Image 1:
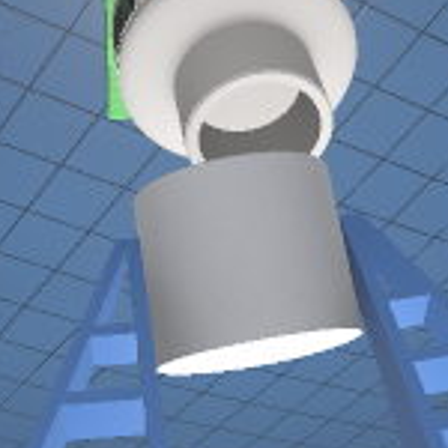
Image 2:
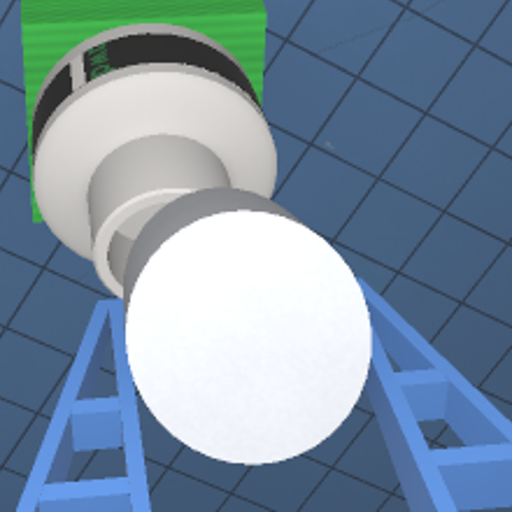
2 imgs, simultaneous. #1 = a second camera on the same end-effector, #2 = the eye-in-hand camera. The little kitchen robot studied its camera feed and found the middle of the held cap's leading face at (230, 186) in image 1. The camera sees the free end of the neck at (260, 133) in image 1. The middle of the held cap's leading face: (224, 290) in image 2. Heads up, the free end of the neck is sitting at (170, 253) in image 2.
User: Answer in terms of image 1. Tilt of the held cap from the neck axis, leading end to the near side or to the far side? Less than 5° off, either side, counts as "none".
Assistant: near side

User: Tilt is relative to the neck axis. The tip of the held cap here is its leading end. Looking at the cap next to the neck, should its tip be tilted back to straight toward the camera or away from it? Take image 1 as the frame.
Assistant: Its tip should be tilted back away from the camera.

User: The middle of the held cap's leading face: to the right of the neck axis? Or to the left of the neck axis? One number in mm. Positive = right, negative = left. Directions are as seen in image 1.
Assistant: -6.8

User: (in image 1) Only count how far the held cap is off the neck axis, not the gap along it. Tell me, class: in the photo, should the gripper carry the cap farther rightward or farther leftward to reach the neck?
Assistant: It should carry it farther rightward.
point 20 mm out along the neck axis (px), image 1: (285, 215)
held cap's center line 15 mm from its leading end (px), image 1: (247, 279)
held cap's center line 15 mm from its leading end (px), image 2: (236, 313)
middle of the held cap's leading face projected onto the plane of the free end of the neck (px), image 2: (211, 242)
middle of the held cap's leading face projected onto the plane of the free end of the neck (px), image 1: (220, 145)
